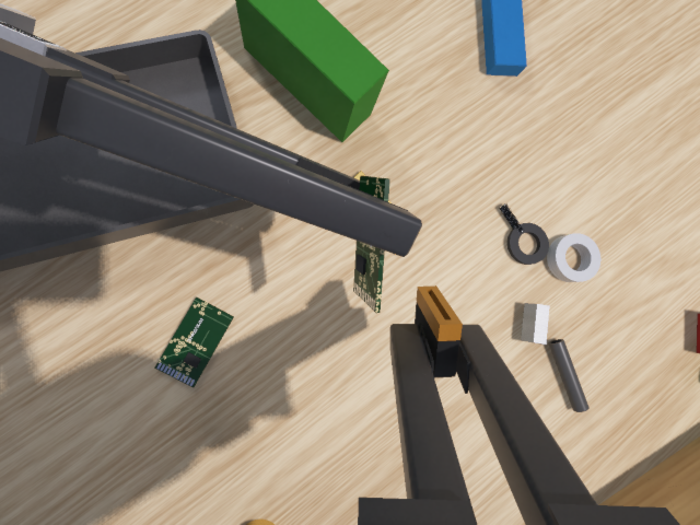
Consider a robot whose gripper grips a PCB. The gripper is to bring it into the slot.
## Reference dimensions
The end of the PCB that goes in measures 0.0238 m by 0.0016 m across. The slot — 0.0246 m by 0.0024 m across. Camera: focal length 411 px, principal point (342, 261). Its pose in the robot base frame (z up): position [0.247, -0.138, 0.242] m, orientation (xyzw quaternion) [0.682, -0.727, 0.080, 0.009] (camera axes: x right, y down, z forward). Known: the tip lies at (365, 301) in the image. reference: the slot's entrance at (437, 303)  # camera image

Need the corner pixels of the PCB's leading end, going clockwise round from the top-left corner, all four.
(353, 291), (357, 291), (380, 313), (375, 313)

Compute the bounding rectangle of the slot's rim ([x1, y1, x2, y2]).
[426, 289, 451, 320]

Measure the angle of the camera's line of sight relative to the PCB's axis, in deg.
71

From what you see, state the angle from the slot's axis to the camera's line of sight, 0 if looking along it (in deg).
62

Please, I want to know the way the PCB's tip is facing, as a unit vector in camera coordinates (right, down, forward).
[-0.05, 0.97, 0.23]

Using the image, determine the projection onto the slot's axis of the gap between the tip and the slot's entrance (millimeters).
7.4

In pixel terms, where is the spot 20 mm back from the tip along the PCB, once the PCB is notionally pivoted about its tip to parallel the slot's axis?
(366, 249)

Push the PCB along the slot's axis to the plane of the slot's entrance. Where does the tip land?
(365, 319)

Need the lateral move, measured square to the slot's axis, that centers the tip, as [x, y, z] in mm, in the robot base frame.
[3.6, -30.5, -6.5]

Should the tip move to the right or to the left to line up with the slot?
right

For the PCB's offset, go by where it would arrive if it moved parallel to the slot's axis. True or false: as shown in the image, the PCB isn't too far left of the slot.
False

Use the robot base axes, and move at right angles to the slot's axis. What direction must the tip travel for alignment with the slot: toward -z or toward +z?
-z

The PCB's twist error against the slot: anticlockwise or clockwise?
The twist error is anticlockwise.

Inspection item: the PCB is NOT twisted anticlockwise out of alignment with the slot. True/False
False

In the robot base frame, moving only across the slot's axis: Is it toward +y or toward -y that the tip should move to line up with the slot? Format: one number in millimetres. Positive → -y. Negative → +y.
30.5

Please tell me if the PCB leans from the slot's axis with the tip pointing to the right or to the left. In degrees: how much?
1 degree left

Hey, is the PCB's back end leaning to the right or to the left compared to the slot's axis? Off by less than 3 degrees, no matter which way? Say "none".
none

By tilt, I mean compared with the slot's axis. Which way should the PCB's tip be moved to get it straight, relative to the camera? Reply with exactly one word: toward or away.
away

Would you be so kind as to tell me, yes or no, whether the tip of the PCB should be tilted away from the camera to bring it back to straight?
Yes

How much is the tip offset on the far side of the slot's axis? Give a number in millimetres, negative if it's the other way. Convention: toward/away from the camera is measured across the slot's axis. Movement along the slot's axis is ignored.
-16.3

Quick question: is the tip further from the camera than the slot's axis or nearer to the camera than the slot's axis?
nearer

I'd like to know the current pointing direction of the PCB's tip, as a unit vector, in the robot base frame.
[-0.94, 0.08, -0.34]

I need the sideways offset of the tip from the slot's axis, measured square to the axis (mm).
31.4
